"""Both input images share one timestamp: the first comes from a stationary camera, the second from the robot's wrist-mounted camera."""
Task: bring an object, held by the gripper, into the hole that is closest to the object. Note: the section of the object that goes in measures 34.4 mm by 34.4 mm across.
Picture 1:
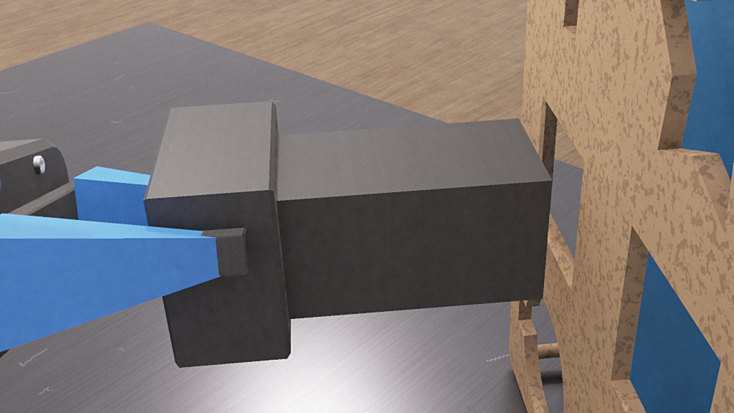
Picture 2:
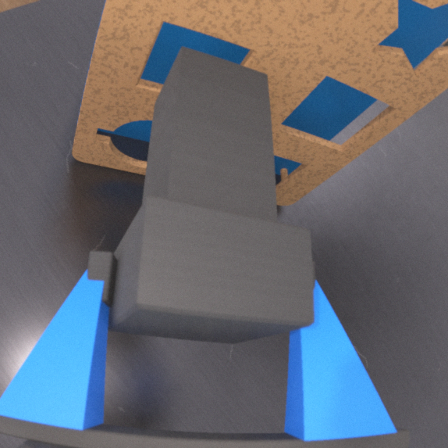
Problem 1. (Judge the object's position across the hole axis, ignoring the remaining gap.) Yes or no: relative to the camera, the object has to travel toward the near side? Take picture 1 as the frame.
No
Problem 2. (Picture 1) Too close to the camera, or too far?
Too close.
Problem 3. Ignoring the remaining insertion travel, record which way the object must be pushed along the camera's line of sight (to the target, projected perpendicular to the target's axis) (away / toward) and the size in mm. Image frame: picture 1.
Away, 6.0 mm
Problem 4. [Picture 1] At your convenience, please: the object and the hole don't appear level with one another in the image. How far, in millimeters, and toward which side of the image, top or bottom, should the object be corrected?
Toward the top, 3.6 mm
